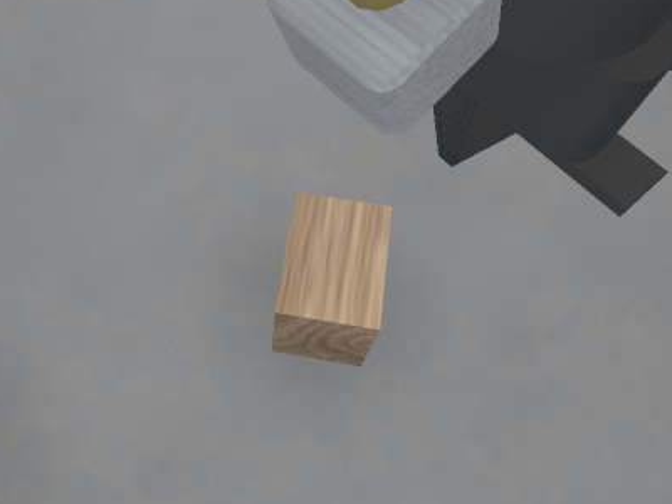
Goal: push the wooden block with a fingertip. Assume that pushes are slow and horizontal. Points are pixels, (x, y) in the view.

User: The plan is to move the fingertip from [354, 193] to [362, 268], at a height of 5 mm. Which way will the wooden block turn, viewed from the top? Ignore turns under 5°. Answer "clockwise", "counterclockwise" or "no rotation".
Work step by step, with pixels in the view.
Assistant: In the view, it goes mostly down.
The center of mass is at [329, 281]. Projected to the push's height, it's at [325, 298].
The push's line passes right of the center of mass.
Pushing down, right of the center of mass, turns it clockwise.
Answer: clockwise
